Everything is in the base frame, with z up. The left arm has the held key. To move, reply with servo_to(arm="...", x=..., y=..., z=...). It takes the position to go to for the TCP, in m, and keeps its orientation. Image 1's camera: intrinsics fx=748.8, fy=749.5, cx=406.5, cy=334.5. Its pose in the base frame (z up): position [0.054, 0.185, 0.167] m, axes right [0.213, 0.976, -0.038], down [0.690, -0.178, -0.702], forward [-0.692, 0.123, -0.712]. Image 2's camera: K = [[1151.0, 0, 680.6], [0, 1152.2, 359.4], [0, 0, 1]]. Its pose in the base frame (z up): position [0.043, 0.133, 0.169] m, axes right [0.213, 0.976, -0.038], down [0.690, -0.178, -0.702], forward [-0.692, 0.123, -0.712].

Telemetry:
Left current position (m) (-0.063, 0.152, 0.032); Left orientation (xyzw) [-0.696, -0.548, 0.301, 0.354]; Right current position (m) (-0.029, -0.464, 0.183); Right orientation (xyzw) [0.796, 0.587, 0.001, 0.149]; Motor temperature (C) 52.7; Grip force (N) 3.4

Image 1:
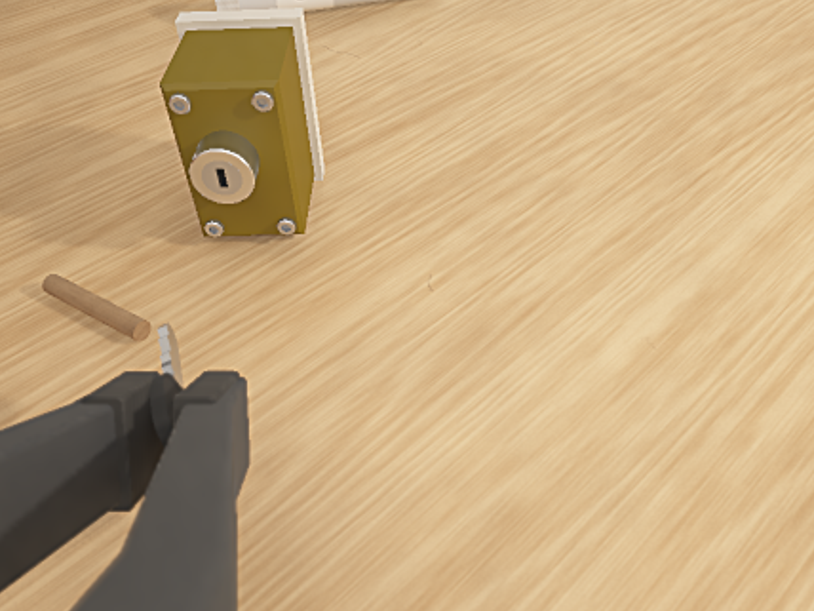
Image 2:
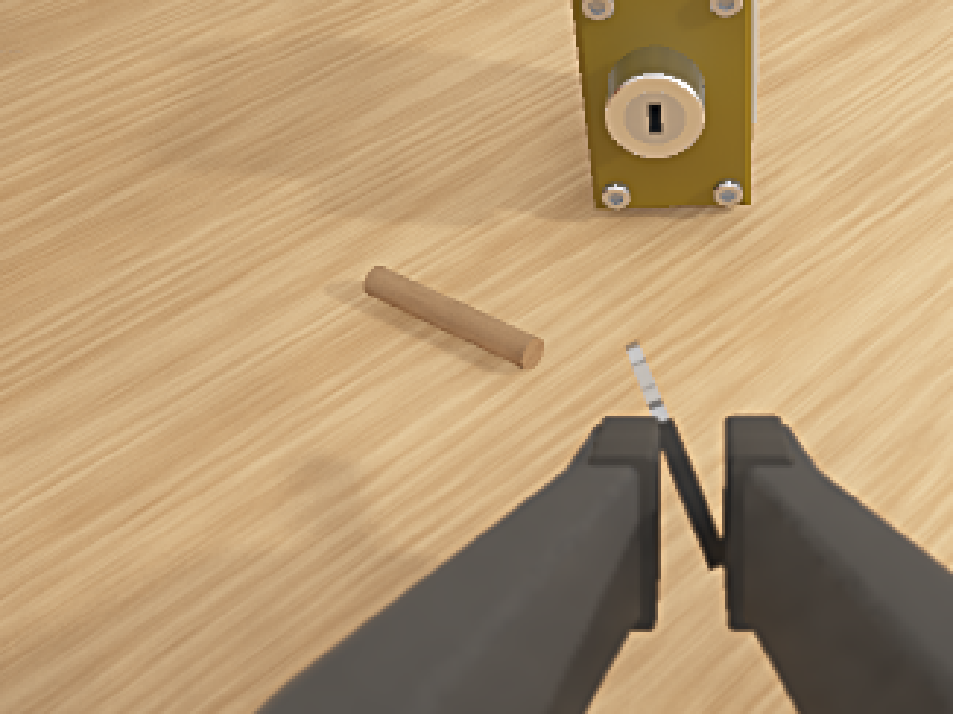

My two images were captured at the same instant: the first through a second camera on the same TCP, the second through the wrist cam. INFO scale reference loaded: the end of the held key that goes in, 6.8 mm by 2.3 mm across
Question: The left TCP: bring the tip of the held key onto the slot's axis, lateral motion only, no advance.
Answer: servo_to(arm="left", x=-0.063, y=0.154, z=0.032)
